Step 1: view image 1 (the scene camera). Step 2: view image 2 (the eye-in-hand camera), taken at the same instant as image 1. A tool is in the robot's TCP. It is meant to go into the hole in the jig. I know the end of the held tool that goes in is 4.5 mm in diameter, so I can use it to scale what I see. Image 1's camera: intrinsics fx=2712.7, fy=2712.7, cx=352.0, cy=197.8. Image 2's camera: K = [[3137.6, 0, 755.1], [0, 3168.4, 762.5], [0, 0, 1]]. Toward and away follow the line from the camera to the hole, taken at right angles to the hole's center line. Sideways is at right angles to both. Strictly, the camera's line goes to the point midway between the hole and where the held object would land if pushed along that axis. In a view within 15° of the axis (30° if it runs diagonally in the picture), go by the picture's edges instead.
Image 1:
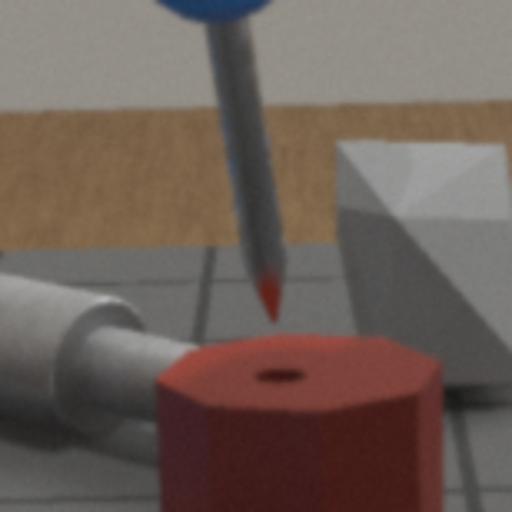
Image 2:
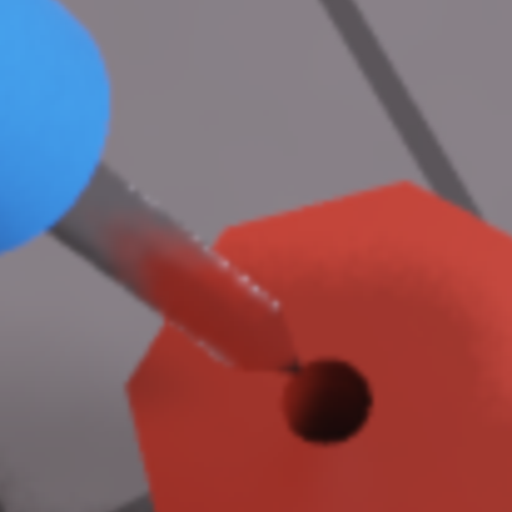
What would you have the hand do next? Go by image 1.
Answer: Swing the tool's top 7 deg right and 13 deg farther from the camera, pivoting on its tip. Shift the tool 1 mm farther from the camera. Then slide it straight in.
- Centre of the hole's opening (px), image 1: [280, 375]
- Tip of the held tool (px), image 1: [274, 321]
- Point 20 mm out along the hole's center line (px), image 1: [275, 185]
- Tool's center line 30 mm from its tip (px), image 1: [231, 52]
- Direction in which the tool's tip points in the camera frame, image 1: [0.13, 0.89, 0.43]
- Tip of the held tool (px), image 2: [296, 368]
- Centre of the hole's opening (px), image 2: [326, 401]
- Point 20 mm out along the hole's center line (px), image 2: [273, 278]
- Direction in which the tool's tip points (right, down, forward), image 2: [0.26, 0.19, 0.95]
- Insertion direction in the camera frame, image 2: [0.01, 0.22, 0.98]
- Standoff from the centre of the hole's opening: 6 mm
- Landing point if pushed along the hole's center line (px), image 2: [311, 402]
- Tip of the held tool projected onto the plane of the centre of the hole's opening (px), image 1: [276, 378]

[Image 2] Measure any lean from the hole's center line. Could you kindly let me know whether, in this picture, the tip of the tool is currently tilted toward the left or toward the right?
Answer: The tip is tilted toward the right.

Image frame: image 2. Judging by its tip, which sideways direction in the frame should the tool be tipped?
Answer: Left
